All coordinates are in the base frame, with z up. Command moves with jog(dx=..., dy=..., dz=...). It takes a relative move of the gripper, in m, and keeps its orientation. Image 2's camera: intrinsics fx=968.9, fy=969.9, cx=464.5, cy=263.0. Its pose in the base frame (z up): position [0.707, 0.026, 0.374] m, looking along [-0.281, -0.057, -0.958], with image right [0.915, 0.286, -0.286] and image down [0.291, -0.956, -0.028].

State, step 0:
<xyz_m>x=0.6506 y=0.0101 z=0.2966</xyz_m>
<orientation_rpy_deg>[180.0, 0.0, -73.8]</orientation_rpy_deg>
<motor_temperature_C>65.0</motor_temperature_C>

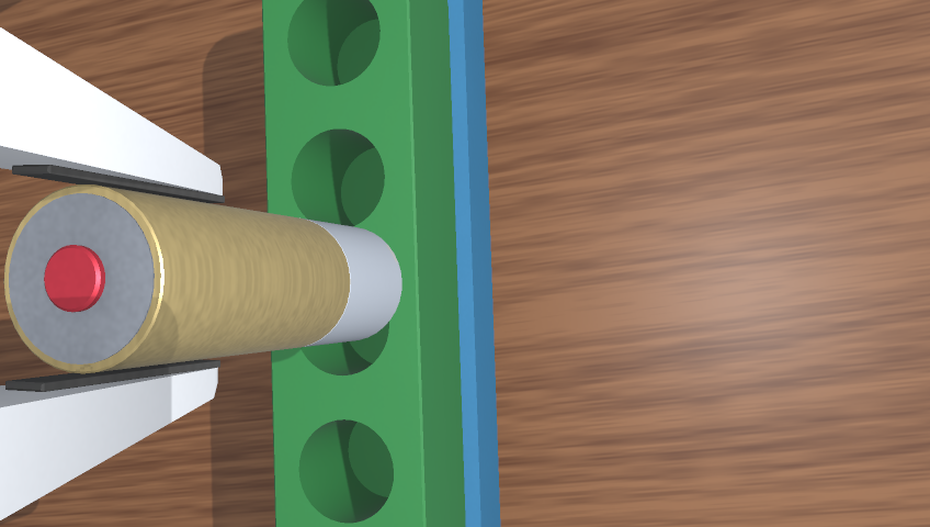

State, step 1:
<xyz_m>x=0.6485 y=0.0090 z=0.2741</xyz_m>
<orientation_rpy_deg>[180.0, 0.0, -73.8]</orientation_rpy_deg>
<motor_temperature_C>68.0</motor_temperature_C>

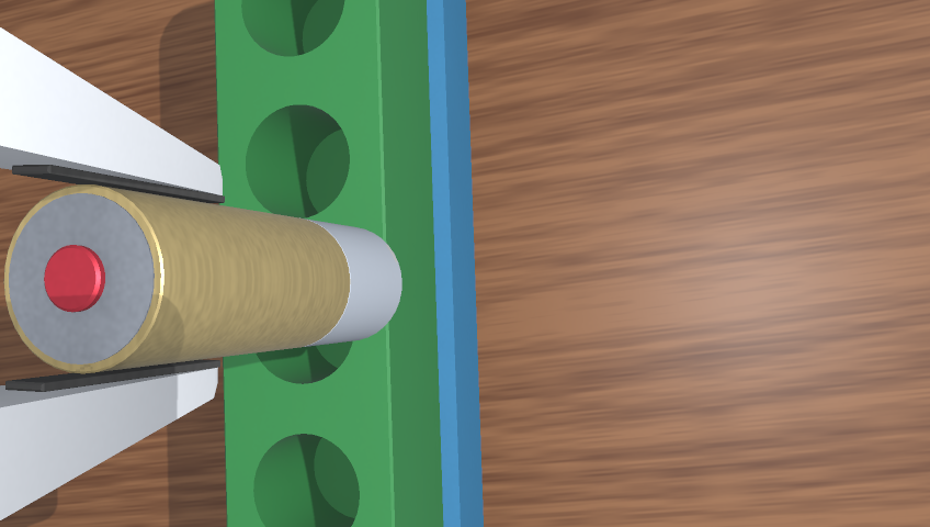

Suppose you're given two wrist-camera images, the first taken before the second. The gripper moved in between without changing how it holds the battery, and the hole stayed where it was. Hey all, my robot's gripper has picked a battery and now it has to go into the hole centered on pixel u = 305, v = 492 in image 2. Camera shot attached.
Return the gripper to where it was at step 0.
jog(dx=0.0021, dy=0.0011, dz=0.0225)
